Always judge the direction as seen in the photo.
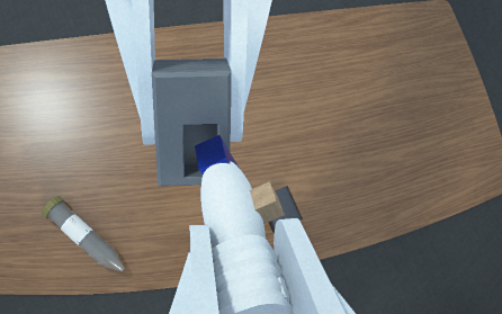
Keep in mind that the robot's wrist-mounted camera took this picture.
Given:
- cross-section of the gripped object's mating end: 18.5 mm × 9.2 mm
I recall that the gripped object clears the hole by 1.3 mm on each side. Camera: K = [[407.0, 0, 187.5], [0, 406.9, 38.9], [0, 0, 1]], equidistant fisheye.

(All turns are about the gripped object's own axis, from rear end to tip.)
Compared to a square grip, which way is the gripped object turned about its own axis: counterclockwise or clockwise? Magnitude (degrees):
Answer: counterclockwise, 25°

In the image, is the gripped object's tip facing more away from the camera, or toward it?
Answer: away
